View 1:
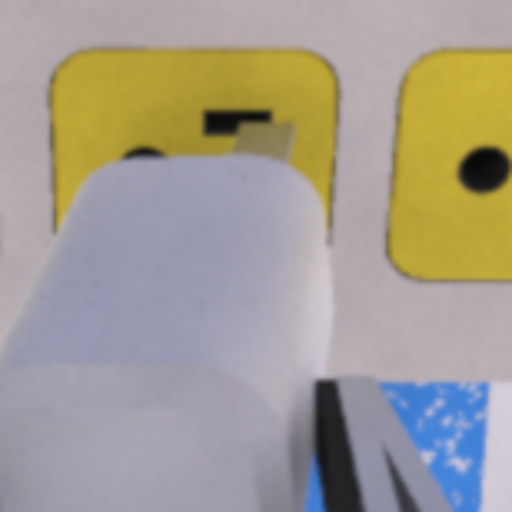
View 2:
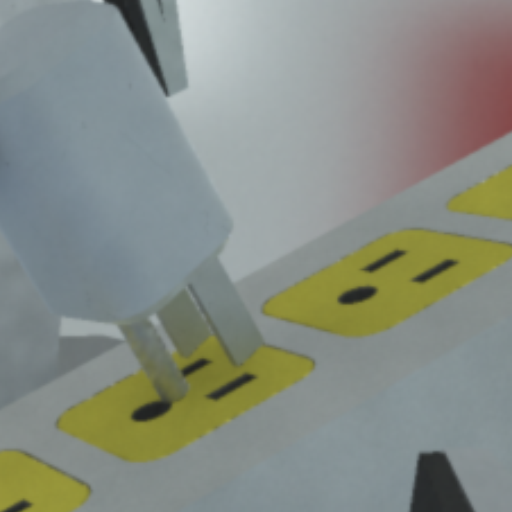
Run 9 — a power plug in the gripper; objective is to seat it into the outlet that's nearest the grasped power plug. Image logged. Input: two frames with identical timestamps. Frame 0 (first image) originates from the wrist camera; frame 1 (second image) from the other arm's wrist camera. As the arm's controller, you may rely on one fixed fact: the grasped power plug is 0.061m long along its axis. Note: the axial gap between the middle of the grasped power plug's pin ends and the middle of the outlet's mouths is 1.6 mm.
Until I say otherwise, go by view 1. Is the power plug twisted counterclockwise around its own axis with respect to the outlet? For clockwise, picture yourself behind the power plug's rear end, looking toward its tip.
yes
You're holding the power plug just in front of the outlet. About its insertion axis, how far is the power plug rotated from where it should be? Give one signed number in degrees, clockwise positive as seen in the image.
-7°
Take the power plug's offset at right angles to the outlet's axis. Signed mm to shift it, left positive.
4.4 mm
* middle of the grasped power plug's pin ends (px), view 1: [230, 176]
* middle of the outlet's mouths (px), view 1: [193, 170]
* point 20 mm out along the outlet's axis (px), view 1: [198, 255]
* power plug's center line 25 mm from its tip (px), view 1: [196, 286]
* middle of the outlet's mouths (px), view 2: [182, 393]
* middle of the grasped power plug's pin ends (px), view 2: [201, 371]
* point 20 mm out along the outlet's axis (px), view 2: [141, 278]
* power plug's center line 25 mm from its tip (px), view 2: [126, 242]
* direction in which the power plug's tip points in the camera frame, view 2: [0.50, 0.80, 0.33]
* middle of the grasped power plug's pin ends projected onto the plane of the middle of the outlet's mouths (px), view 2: [204, 380]
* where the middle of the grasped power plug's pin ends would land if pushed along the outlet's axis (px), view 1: [230, 170]
